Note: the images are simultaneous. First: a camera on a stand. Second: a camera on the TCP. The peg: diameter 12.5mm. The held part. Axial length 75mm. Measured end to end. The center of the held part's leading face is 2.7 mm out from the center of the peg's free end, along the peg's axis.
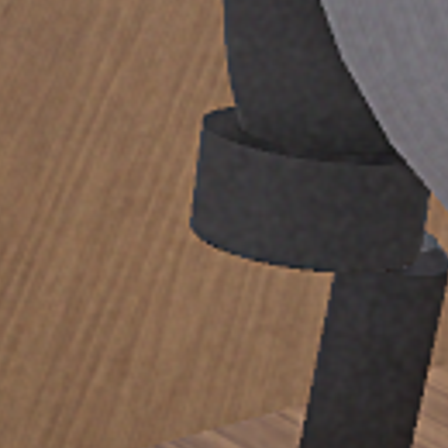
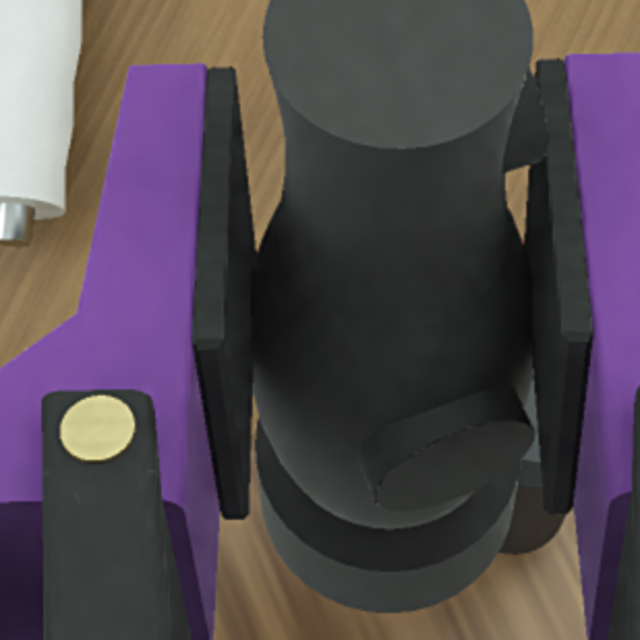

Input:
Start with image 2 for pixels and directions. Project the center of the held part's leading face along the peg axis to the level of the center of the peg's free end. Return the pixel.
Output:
(386, 497)

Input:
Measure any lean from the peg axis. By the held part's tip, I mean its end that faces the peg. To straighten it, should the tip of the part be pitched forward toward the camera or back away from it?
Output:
The tip should be pitched back away from the camera.

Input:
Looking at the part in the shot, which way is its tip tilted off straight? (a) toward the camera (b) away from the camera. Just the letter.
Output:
a

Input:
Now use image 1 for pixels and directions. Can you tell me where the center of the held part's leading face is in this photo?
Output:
(305, 239)

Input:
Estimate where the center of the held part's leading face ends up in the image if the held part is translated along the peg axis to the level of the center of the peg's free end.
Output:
(301, 262)

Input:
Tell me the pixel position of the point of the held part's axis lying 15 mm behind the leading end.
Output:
(324, 99)

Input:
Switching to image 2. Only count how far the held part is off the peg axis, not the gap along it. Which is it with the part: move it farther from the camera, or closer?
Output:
Move it farther from the camera, 11 mm.

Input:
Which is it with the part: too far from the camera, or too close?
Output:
Too close to the camera, 11 mm.

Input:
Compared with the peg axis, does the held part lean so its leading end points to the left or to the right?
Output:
Right

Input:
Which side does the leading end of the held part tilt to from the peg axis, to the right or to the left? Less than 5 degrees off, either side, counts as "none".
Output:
none

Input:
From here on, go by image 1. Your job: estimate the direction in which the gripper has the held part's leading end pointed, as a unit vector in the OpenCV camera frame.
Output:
[-0.14, 0.96, 0.23]

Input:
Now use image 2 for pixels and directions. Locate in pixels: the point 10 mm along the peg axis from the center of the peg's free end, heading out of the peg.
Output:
(544, 387)

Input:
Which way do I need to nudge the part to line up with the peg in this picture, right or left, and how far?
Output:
Right, 13 mm

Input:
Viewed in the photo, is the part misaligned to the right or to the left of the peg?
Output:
Left

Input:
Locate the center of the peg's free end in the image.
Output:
(535, 419)

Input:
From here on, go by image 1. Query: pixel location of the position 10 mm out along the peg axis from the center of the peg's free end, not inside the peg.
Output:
(417, 151)

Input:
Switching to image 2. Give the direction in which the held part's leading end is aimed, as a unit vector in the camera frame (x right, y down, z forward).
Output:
[0.02, 0.56, 0.83]

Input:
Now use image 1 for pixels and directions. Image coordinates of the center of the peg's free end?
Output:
(399, 236)

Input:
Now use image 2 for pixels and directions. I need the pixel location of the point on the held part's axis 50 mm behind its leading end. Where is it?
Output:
(393, 232)

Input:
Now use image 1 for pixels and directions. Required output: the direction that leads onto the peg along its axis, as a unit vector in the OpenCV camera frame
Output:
[-0.20, 0.92, 0.32]

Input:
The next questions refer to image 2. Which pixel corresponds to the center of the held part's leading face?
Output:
(387, 489)

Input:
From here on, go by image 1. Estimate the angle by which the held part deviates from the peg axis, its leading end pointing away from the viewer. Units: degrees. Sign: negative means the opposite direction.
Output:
-6

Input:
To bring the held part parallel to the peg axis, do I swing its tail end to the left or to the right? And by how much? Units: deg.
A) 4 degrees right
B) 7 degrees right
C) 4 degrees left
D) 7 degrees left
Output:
A

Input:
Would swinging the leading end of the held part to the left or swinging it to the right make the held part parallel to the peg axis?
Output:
Left
